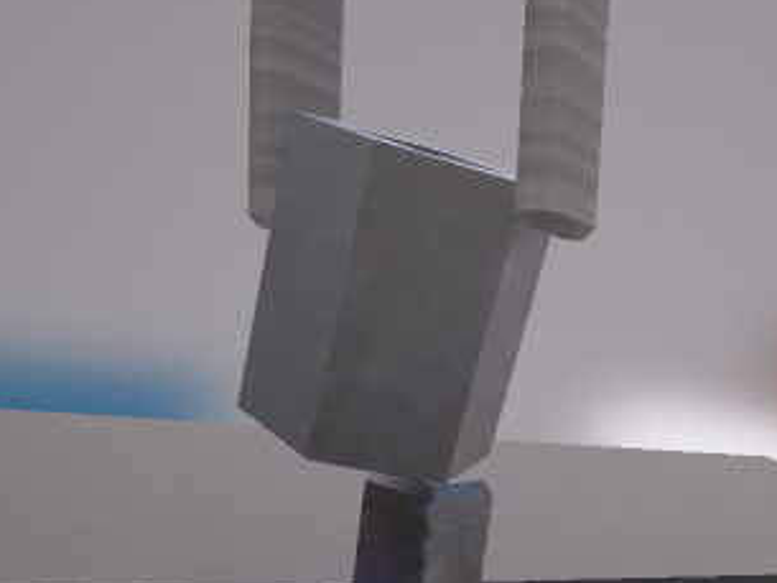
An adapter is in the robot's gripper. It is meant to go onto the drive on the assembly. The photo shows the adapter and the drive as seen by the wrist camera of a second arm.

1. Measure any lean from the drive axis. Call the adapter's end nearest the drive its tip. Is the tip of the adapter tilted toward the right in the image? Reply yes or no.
no
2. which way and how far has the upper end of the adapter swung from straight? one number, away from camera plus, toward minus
-7°
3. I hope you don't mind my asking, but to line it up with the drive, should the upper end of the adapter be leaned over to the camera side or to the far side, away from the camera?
Far side
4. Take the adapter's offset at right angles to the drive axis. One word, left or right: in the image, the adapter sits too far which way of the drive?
left
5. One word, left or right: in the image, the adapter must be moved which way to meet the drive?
right
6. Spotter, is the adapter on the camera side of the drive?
Yes
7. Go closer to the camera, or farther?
Farther.
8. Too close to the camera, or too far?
Too close.
